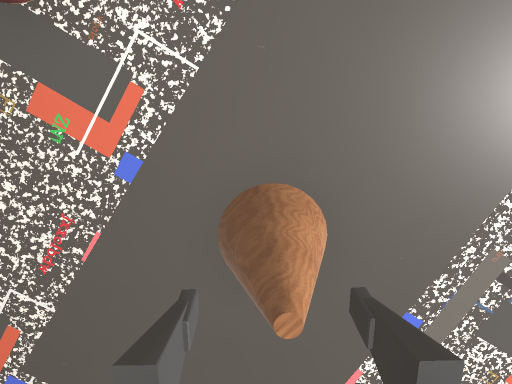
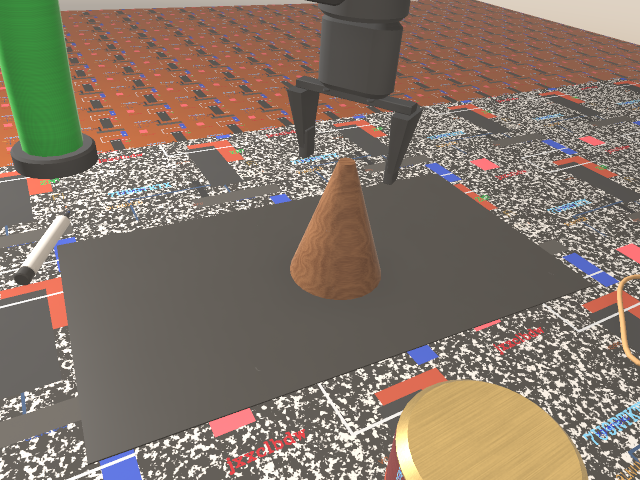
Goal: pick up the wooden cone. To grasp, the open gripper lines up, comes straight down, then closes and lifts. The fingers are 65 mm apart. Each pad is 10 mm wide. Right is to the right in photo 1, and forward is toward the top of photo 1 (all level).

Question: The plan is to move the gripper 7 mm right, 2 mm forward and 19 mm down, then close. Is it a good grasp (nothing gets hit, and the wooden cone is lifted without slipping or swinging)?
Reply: No

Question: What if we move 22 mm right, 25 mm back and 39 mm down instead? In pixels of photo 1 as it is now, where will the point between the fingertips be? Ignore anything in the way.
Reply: (307, 302)

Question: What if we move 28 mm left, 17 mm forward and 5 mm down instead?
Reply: (210, 260)

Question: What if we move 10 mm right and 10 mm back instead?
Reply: (296, 321)

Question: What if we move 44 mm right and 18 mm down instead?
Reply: (363, 279)
